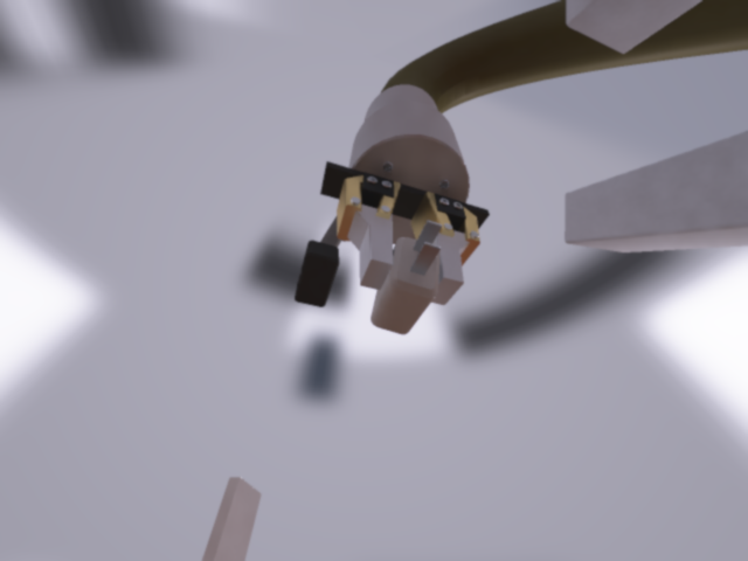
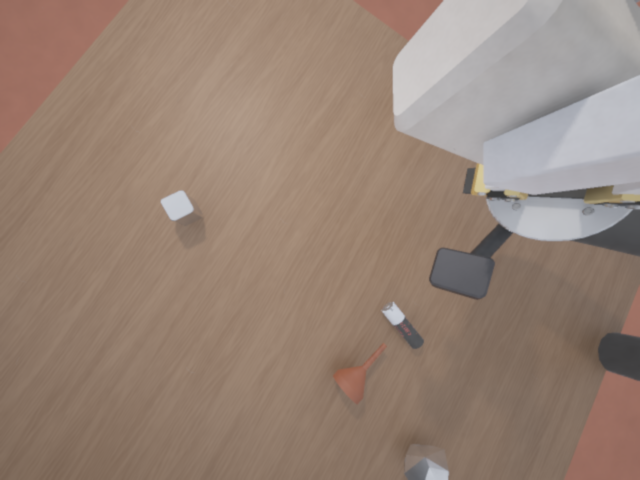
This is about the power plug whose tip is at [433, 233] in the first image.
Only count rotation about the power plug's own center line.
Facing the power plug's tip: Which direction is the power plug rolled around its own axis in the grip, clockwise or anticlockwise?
clockwise

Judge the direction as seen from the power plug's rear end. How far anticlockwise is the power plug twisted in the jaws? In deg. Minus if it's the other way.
7

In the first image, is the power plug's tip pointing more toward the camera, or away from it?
toward

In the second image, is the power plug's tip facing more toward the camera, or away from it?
away
